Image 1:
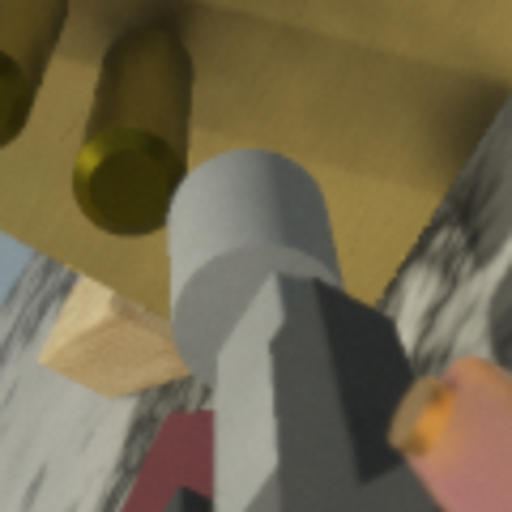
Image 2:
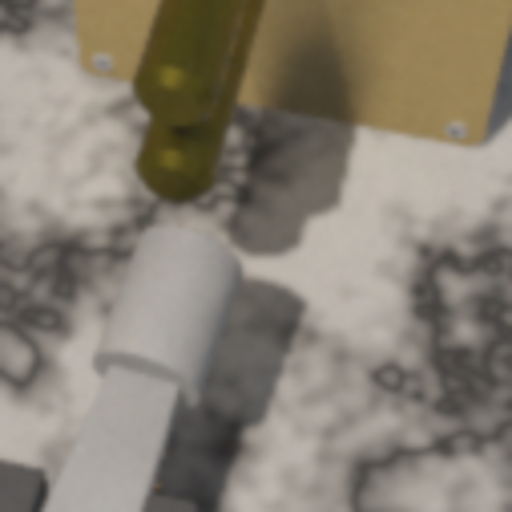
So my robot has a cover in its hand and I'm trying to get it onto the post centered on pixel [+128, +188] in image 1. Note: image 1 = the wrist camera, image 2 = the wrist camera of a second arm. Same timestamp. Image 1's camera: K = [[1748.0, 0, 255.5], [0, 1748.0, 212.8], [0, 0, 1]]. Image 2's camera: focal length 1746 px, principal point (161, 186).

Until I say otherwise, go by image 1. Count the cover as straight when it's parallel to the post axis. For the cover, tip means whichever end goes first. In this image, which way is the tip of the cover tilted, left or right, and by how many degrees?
Left, 3 degrees

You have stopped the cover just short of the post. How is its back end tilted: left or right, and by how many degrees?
Right, 3°

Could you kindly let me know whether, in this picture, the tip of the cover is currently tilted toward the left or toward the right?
The tip is tilted toward the left.

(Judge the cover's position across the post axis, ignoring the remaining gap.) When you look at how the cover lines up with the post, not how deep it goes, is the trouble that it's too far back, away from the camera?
Yes

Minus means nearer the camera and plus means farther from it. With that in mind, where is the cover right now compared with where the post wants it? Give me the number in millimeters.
+1.9 mm

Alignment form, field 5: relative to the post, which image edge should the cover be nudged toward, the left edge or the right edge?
Left edge

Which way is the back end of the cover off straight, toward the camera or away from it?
Away from the camera, by 7°.

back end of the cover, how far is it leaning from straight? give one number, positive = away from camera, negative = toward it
+7°
